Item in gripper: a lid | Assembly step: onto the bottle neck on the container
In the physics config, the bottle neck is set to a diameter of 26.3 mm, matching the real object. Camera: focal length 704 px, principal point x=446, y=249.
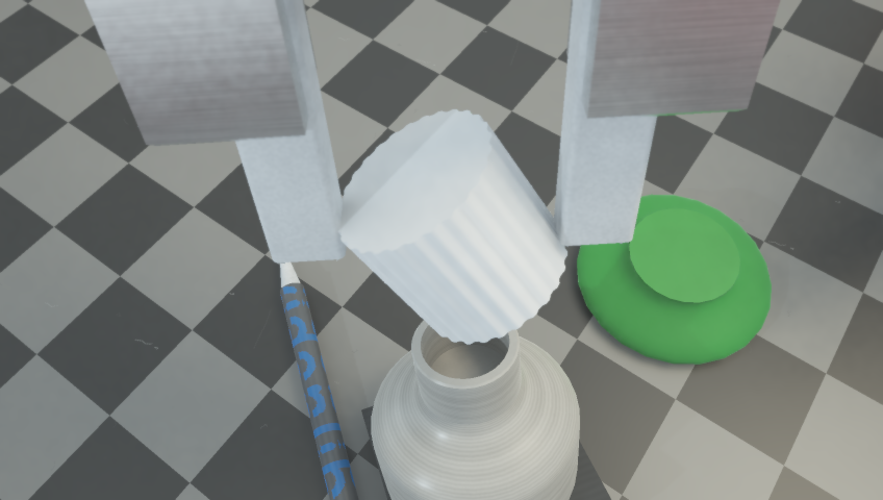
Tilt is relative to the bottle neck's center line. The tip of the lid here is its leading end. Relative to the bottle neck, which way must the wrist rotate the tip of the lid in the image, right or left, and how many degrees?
Left, 26.1 degrees
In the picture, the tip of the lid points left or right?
right
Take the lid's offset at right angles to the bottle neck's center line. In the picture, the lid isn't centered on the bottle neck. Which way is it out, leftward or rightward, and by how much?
Rightward, 7.6 mm
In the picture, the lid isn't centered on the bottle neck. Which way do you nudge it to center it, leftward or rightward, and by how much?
Leftward, 7.6 mm
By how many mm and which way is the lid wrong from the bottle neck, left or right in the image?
7.6 mm right
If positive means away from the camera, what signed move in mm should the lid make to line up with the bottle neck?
+8.3 mm
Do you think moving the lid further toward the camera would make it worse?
Yes
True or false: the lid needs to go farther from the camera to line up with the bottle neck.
True
